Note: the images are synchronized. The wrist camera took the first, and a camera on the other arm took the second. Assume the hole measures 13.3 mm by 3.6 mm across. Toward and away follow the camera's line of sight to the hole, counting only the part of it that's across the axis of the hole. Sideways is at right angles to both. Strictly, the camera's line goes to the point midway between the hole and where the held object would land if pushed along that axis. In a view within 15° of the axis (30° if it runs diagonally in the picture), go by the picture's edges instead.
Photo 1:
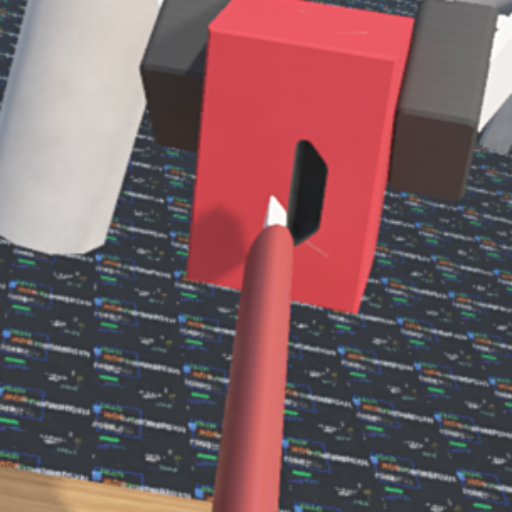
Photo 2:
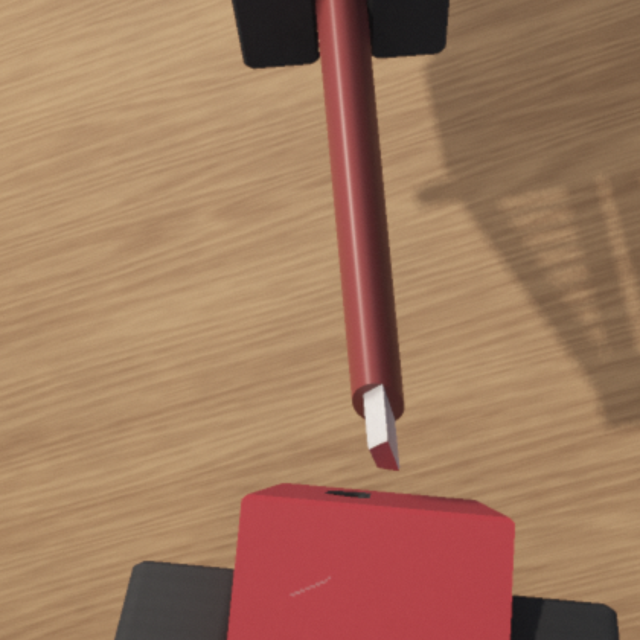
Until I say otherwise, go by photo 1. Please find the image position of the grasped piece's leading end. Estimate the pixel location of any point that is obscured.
[271, 233]
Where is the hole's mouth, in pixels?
[306, 195]
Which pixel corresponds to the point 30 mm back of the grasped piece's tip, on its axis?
[250, 443]
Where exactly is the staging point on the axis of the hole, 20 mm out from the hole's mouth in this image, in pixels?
[271, 274]
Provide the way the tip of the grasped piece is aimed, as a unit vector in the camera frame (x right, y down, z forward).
[0.11, -0.66, 0.75]
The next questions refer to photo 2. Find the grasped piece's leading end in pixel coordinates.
[383, 457]
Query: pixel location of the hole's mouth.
[348, 493]
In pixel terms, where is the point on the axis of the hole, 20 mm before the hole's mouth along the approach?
[365, 284]
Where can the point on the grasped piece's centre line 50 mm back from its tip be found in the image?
[345, 49]
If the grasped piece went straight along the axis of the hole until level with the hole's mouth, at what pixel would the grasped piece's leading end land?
[380, 495]
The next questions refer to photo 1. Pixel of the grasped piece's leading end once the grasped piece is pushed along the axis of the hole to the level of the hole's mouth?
[277, 220]
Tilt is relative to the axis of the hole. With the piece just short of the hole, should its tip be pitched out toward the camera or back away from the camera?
Back away from the camera
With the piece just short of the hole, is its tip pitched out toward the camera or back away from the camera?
Out toward the camera
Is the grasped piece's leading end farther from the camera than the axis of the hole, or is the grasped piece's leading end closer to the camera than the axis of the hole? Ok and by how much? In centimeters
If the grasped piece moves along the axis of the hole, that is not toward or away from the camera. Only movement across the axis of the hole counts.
farther, 0.5 cm
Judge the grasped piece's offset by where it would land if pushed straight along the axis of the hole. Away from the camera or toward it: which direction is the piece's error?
Away from the camera.
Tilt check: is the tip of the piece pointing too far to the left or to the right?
left
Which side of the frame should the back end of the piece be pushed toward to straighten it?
Left
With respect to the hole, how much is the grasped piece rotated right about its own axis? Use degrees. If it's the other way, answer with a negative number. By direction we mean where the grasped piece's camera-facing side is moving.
6
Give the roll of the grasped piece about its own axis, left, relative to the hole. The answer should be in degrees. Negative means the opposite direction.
-6
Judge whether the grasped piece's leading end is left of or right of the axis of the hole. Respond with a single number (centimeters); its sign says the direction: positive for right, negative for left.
-0.2
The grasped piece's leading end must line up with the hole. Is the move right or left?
right
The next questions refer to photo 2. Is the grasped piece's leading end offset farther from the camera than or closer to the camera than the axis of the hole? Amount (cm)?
farther, 0.4 cm
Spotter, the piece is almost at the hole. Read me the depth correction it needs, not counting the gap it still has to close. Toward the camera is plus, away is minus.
+4 mm
